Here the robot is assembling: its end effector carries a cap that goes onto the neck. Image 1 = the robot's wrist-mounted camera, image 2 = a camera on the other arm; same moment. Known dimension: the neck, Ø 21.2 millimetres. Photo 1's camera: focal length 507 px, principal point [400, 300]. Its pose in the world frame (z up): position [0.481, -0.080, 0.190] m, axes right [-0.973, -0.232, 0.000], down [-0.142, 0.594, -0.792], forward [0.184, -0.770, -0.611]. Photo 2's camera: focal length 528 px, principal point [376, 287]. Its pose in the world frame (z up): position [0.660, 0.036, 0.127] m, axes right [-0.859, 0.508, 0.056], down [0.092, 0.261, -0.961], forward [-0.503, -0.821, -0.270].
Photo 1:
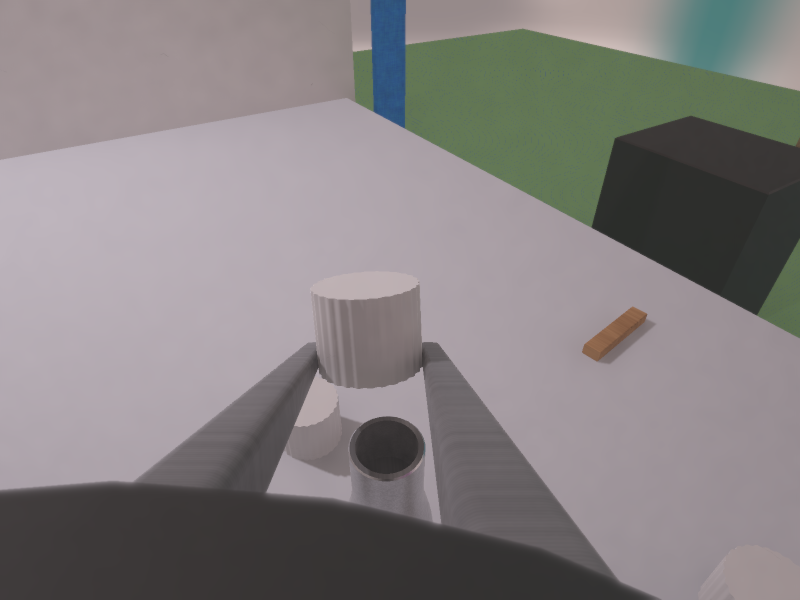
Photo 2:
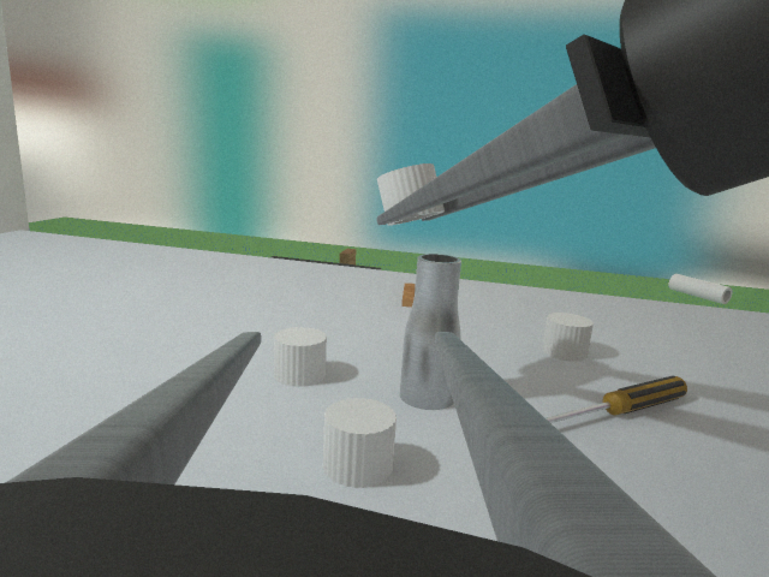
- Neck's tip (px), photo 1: [386, 445]
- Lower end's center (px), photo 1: [371, 365]
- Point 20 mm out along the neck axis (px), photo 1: [385, 396]
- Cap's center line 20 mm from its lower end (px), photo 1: [366, 294]
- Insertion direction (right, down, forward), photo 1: [0.00, 0.79, 0.61]
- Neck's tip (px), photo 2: [439, 258]
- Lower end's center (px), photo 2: [416, 218]
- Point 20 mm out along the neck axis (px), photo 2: [443, 216]
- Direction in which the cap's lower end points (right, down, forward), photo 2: [0.23, 0.97, 0.04]
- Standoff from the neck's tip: 18 mm
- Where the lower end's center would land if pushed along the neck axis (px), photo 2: [413, 254]
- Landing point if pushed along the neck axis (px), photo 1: [373, 408]
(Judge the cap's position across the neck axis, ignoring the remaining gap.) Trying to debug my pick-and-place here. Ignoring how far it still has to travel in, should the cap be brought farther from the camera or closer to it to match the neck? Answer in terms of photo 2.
Closer
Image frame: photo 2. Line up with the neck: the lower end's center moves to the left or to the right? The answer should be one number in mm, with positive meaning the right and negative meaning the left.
13
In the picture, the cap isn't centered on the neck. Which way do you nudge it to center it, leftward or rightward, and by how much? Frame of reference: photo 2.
Rightward, 13 mm
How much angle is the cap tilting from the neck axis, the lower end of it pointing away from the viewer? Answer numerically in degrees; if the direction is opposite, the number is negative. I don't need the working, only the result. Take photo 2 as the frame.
-12
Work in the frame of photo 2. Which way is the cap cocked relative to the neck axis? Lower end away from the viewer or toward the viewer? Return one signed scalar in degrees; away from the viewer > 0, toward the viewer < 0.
-12
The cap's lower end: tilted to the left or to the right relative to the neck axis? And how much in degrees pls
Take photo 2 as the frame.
Right, 18°
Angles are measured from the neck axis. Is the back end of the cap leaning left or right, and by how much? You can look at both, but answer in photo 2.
Left, 18°
